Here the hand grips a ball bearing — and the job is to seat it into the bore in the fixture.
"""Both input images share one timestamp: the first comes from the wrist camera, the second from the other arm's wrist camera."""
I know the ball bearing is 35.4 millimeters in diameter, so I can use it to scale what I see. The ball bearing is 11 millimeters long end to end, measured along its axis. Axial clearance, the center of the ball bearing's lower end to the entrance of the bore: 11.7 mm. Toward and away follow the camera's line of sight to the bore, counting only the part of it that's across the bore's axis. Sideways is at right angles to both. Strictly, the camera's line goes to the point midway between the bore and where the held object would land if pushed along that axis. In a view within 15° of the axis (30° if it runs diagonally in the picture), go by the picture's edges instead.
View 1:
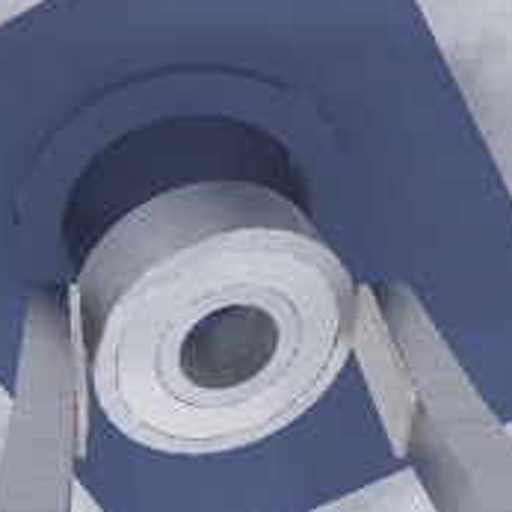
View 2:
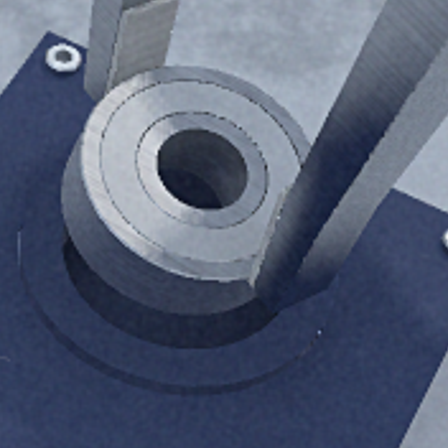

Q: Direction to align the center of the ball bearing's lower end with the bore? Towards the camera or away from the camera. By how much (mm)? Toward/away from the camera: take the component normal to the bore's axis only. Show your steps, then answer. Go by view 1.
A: View 1: leading end at (198, 292), bore at (187, 222)
View 2: leading end at (177, 207), bore at (178, 252)
Let g be the gap along the axis, d the offset away from view 1's camera, and s the offset to the right in view 1
s ≈ -1.5 mm
In view 1 it looks 9.2 mm out along the axis: 0.62 g + 0.78 d + 0.01 s = 9.2
In view 2 it looks 6.1 mm out along the axis: 0.63 g - 0.71 d - 0.3 s = 6.1
Solving: g = 11.8 mm, d = 2.5 mm
Answer: Towards, 2.5 mm

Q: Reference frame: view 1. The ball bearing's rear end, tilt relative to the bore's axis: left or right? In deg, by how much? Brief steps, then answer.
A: Leading end at (198, 292)
10 mm back along its center line: (226, 343)
If it were straight, that would be at (214, 345)
The difference has a component of 12.7 px right
At about 7.93 px/mm, that's 12.7 / 7.93 = 1.6 mm
Its rear end leans asin(1.6 / 10) = 9° that way, so its leading end points left
Answer: Right, 9°
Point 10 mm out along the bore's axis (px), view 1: (201, 267)
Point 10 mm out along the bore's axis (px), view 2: (193, 211)
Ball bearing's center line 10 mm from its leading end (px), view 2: (200, 171)
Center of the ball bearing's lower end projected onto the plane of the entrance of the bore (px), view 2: (161, 255)
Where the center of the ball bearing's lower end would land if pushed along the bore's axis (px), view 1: (181, 238)

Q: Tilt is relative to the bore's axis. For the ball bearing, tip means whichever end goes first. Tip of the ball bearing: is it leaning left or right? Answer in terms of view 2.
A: Left.

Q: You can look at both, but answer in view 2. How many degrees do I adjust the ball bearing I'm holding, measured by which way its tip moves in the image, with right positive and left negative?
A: 8°
